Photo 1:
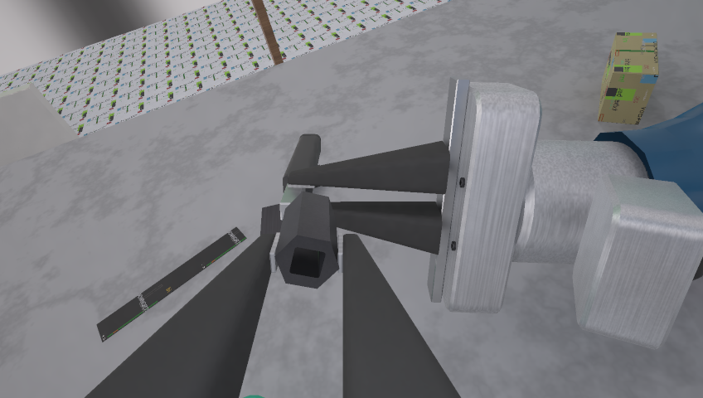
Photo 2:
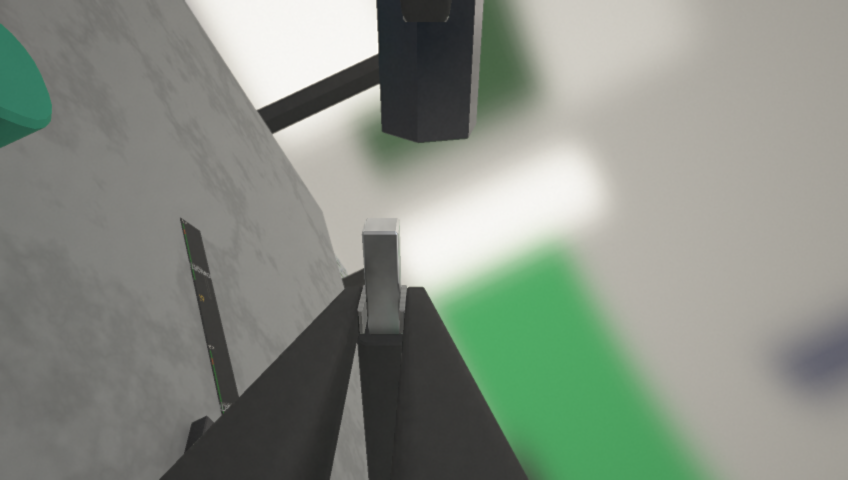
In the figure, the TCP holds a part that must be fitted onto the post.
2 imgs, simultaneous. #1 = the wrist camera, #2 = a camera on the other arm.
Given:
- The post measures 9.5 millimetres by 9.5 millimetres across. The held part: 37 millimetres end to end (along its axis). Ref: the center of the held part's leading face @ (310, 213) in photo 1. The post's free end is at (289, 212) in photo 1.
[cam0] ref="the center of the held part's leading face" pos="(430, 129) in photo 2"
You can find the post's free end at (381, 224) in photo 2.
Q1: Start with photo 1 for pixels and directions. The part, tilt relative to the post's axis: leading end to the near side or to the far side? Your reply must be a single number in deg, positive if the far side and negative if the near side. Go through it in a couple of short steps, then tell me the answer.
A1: Leading end at (310, 213)
30 mm back along its center line: (308, 252)
If it were straight, that would be at (303, 252)
The difference has a component of 1.1 px to the near side
At about 2.59 px/mm, that's 1.1 / 2.59 = 0.4 mm
Its rear end leans asin(0.4 / 30) = 1° that way, so its leading end points to the far side
Final answer: 1
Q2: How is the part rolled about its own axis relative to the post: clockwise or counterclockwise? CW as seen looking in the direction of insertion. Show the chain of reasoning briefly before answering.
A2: Across its leading end, its midline runs from (286, 208) to (334, 218)
Matched to the post, that would run from (286, 214) to (335, 213)
So it's rolled about 14° clockwise
Final answer: Clockwise
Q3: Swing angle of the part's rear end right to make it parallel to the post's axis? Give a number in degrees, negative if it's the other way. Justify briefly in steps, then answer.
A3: Leading end at (310, 213)
30 mm back along its center line: (308, 252)
If it were straight, that would be at (303, 252)
The difference has a component of 4.1 px right
At about 3.0 px/mm, that's 4.1 / 3.0 = 1.4 mm
Its rear end leans asin(1.4 / 30) = 3° that way, so its leading end points left
Final answer: -3
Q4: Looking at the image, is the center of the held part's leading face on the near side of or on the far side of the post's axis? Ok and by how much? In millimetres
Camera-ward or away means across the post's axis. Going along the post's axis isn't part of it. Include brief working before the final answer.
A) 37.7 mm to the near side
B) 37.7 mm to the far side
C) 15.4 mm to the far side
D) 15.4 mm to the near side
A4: Photo 1: leading end at (310, 213), post at (289, 212)
Photo 2: leading end at (430, 129), post at (381, 224)
Let g be the gap along the axis, d the offset away from photo 1's camera, and s the offset to the right in photo 1
s ≈ 9.2 mm
In photo 1 it looks -1.9 mm out along the axis: 0.44 g + 0.9 d - 0.05 s = -1.9
In photo 2 it looks 19.8 mm out along the axis: 0.91 g + 0.15 d - 0.39 s = 19.8
Solving: g = 28.2 mm, d = -15.4 mm
Final answer: D
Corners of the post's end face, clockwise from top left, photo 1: (280, 204), (297, 204), (298, 219), (281, 219)
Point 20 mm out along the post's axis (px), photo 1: (283, 231)
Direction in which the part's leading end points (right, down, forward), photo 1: [-0.07, -0.39, 0.92]
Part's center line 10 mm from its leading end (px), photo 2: (430, 80)
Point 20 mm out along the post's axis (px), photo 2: (377, 150)
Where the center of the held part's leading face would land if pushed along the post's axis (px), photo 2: (429, 246)
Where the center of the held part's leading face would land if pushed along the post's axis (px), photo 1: (315, 188)
